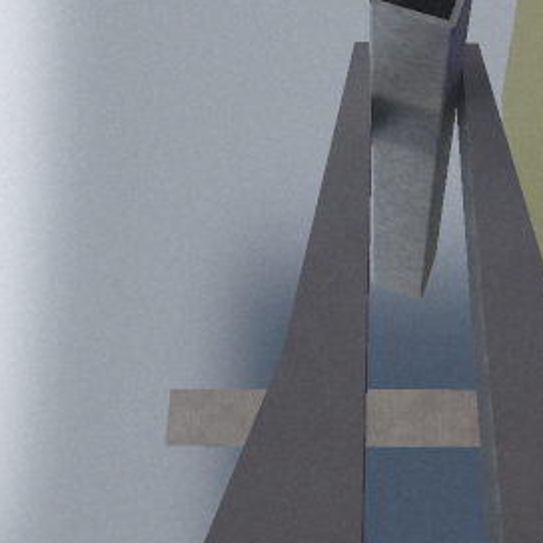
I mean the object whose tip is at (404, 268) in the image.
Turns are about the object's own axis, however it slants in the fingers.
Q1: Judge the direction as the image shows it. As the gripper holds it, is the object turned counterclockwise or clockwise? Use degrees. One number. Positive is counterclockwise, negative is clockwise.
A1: -18

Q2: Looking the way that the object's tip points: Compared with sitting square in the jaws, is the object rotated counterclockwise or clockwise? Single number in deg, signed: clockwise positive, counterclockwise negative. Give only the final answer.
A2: 18
